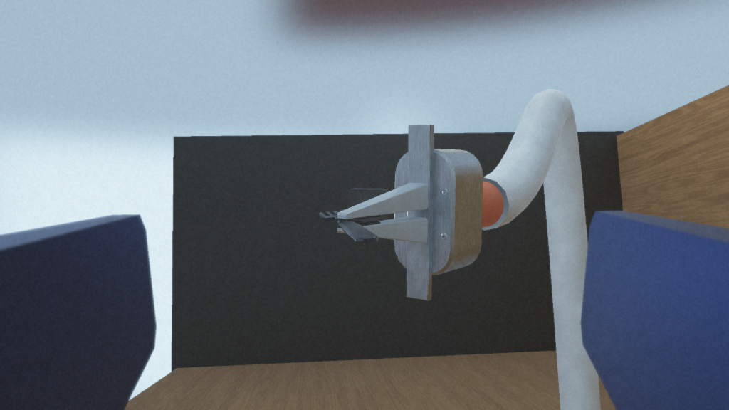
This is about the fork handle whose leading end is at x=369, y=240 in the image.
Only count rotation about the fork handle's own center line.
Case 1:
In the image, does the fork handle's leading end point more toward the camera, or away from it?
Toward
